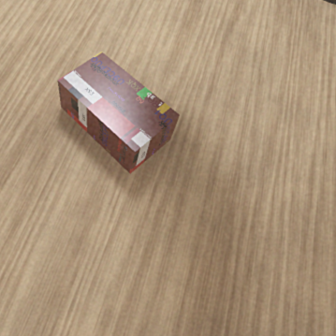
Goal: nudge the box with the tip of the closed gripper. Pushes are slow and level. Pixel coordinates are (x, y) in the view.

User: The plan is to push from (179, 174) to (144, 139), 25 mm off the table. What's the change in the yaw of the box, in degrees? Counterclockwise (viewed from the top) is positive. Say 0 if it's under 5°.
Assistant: 0
